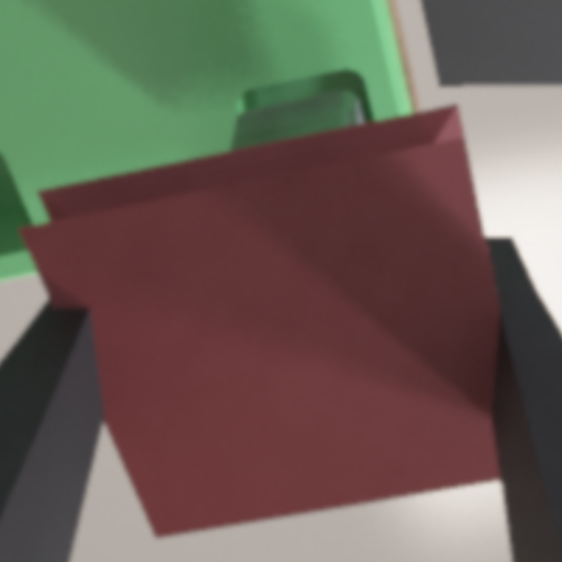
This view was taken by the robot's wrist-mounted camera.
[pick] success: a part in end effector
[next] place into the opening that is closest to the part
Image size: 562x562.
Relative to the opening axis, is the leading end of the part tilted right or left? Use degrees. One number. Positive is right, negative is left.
0.2

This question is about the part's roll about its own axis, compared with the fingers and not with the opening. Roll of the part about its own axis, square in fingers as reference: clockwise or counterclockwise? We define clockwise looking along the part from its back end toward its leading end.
counterclockwise

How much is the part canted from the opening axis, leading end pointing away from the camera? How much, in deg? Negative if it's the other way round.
-0.1

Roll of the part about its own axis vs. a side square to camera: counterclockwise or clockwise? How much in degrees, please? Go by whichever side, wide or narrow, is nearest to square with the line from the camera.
counterclockwise, 17.9°

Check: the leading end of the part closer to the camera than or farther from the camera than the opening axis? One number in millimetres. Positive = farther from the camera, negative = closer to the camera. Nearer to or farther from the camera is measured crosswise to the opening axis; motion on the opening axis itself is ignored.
0.3
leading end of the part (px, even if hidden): (308, 152)
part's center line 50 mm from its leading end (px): (296, 319)
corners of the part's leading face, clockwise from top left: (236, 113), (352, 88), (378, 189), (267, 211)
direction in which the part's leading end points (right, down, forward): [0.01, -0.46, 0.89]
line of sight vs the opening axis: 28.0°
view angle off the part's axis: 28.9°
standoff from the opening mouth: 5.8 mm
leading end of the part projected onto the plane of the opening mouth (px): (309, 137)
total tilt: 0.2°
